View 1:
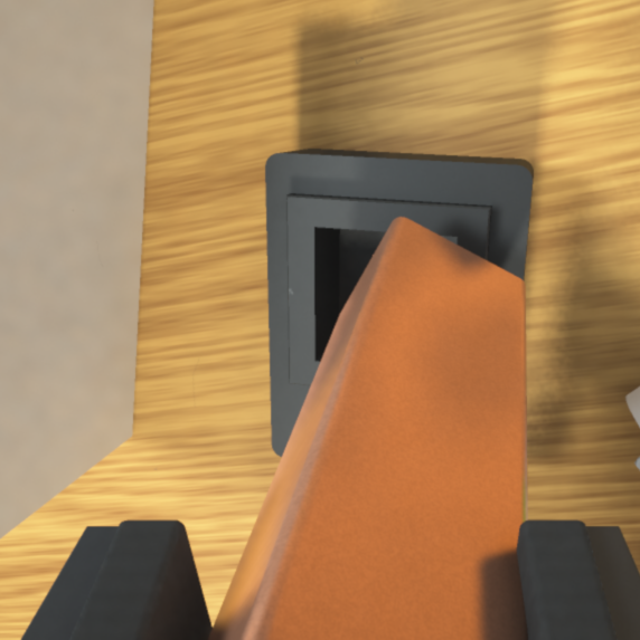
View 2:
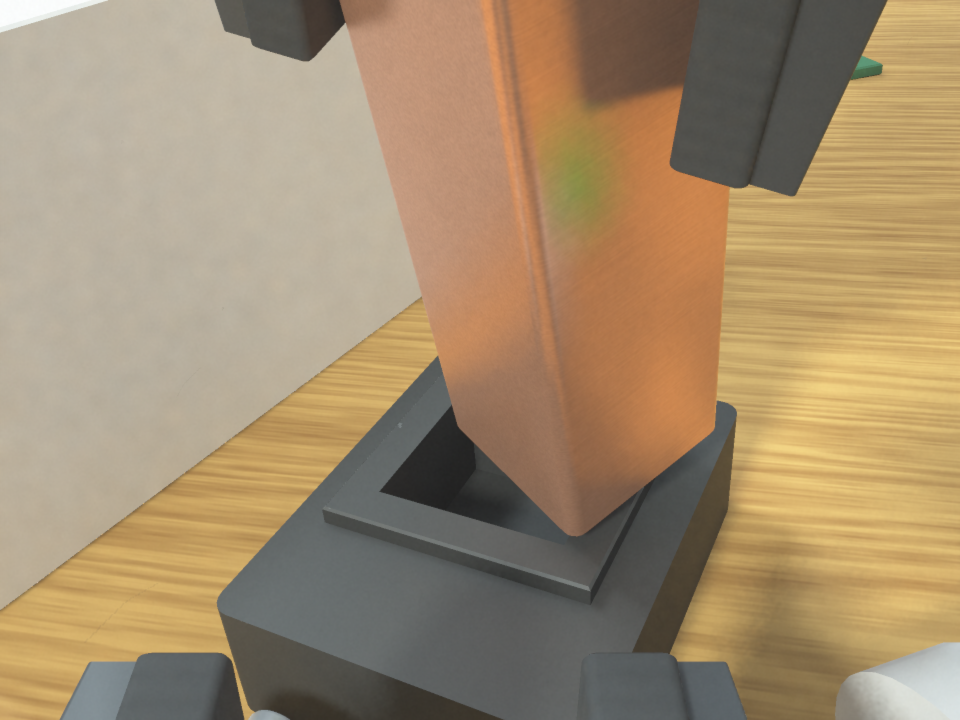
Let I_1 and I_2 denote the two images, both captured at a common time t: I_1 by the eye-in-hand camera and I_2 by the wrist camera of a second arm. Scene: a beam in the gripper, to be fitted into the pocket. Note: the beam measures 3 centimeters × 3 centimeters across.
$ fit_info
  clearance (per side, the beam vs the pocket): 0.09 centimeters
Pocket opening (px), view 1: (382, 302)
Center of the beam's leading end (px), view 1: (428, 303)
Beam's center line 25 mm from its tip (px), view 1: (412, 378)
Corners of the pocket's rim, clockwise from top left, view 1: (314, 226), (457, 236), (448, 375), (314, 361)
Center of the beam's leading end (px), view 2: (582, 422)
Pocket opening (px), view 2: (510, 455)
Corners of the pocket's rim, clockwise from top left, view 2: (468, 384), (634, 422), (564, 545), (379, 491)
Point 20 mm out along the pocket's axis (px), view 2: (504, 354)
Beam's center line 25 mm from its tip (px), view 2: (571, 316)
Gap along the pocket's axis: 0.80 cm
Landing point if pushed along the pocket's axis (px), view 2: (583, 462)
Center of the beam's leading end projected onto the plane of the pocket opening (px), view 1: (434, 294)
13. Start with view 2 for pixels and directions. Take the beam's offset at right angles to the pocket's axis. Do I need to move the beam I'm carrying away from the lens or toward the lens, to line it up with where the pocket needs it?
I need to move it away from the lens.
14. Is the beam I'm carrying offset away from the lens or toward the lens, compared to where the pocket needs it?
It's offset toward the lens.
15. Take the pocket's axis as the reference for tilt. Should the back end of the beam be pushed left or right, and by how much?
Right, 4°
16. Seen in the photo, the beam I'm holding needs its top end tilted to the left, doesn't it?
No
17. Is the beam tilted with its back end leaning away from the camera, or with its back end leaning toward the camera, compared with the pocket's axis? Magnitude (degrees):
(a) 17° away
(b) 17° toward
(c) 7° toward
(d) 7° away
b
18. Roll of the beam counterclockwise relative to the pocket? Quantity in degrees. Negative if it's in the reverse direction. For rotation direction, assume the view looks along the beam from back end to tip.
-28
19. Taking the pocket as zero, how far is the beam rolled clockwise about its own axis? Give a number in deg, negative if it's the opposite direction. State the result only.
28
